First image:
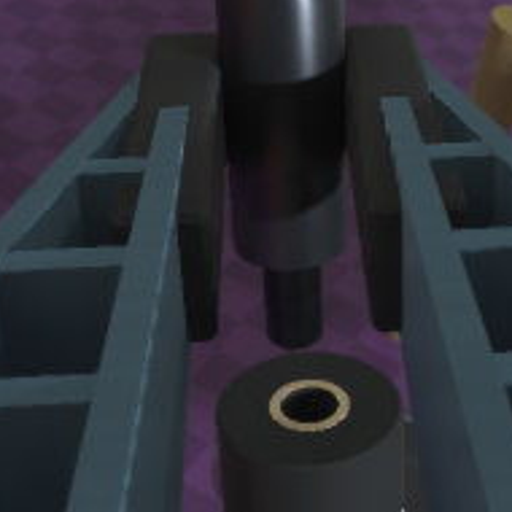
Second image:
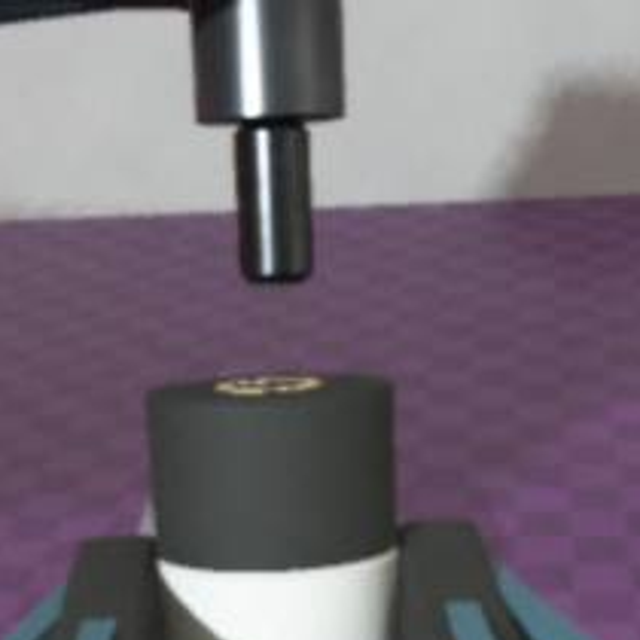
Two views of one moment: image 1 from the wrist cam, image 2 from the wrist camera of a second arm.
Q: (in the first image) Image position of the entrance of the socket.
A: [309, 404]
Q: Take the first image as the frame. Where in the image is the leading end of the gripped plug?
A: [295, 338]
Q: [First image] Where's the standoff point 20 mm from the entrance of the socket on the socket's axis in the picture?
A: [302, 228]
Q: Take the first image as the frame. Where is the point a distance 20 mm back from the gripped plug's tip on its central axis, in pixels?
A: [286, 151]
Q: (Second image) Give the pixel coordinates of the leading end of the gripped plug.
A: [277, 284]
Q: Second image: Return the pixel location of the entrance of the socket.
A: [269, 385]
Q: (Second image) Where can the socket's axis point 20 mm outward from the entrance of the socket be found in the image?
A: [254, 88]
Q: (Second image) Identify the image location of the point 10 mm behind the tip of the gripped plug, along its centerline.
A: [271, 135]
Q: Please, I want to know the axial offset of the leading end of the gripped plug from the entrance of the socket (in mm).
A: 7.0
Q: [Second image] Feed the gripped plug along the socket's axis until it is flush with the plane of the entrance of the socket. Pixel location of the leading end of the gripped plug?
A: [281, 382]
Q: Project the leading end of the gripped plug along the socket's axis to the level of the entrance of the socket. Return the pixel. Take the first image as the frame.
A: [298, 397]
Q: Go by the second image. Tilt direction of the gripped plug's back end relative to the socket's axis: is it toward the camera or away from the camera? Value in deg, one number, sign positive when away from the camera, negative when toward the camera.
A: 0
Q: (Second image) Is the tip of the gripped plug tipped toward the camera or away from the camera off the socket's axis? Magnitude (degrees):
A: 0°
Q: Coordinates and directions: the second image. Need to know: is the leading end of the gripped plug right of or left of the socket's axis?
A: Right
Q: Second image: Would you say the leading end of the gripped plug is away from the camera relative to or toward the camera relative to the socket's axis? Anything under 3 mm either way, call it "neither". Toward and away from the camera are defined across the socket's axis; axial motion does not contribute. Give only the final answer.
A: neither
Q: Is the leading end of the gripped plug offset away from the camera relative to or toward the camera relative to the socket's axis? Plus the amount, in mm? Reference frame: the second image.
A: 1.4 mm away
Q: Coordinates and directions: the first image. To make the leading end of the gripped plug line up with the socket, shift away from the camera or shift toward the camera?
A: Toward
